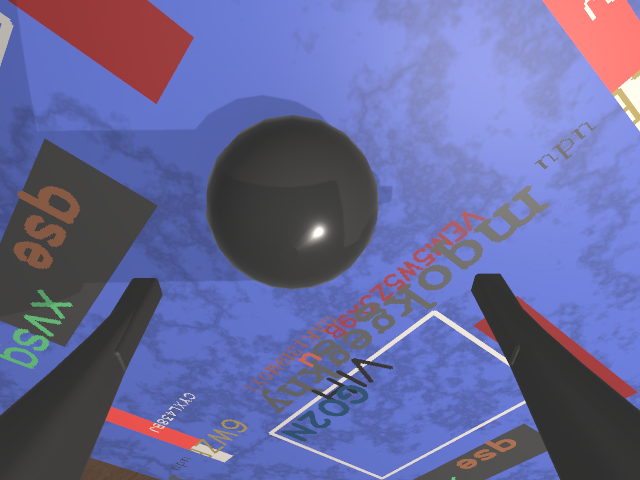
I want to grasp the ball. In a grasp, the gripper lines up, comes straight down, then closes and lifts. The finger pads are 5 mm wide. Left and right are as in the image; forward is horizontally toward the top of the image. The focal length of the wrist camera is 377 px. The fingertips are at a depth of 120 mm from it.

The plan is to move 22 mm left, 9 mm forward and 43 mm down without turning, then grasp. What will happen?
It's held firmly, and lifts cleanly.

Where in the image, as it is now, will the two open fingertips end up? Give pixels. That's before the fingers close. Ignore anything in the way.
(136, 199) and (385, 196)
